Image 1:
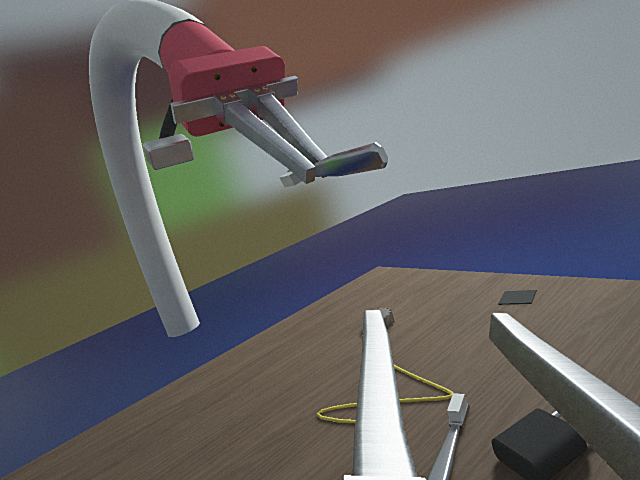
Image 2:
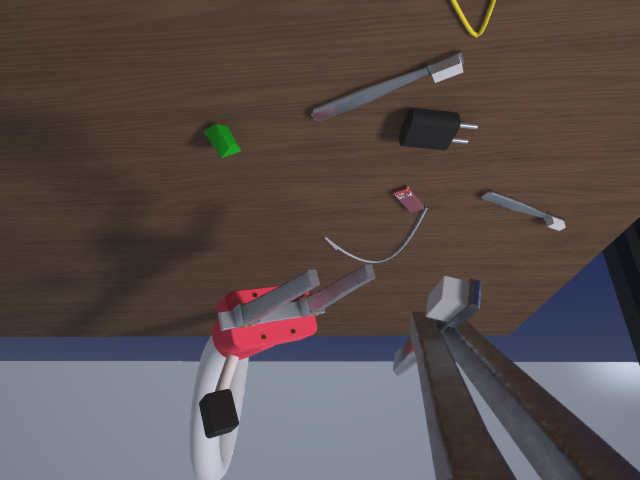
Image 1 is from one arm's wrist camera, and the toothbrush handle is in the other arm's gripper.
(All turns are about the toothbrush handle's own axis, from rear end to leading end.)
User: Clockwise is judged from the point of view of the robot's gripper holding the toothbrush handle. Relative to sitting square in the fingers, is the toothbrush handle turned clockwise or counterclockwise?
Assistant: Clockwise
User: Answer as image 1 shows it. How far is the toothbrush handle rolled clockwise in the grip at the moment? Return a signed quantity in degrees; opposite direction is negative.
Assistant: -12.1
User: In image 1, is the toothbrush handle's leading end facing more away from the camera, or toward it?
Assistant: Toward
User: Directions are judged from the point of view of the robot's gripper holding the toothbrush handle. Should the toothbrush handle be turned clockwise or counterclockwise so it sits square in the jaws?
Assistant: Counterclockwise
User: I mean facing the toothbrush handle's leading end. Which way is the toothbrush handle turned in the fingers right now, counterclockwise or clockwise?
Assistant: Counterclockwise
